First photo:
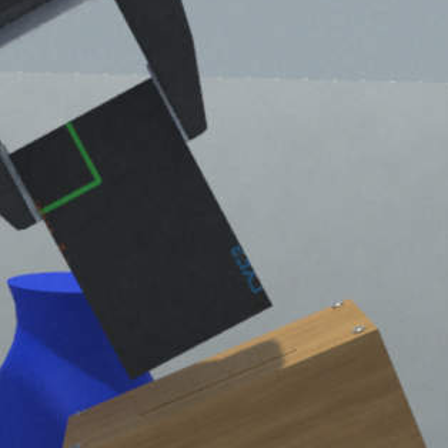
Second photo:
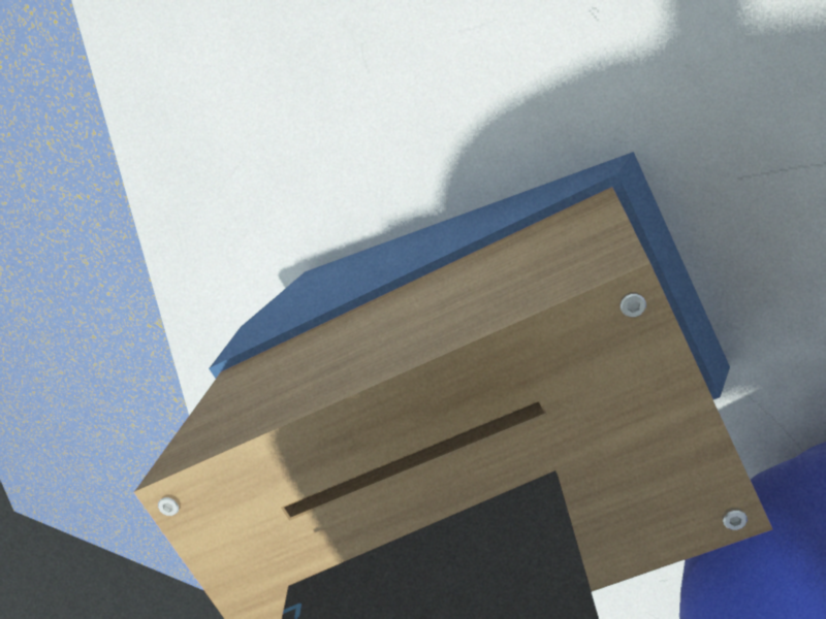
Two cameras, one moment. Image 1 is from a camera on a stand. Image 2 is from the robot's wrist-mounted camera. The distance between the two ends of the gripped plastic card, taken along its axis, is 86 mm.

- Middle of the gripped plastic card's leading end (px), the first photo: (201, 343)
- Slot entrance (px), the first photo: (217, 382)
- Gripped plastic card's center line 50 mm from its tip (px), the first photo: (131, 212)
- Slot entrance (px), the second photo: (408, 463)
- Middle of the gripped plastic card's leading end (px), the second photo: (418, 530)
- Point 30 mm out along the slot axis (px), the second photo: (388, 563)
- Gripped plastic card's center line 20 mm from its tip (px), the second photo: (419, 607)
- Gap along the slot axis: 1.28 cm
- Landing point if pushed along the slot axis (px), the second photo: (425, 491)
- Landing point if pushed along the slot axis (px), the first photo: (216, 377)
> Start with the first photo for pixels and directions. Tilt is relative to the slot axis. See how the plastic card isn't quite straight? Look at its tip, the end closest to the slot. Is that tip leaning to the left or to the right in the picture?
Right
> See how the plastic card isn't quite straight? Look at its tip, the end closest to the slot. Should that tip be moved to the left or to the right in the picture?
Left
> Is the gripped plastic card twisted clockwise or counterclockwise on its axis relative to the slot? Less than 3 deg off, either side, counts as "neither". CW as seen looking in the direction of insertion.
neither
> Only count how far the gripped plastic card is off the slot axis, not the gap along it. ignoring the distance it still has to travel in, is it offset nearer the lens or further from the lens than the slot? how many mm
further from the lens, 6.8 mm
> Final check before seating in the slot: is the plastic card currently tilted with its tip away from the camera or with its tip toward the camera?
It is tilted with its tip 3° toward the camera.
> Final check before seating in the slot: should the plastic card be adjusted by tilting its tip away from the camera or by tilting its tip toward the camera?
It should be adjusted by tilting its tip 3° away from the camera.
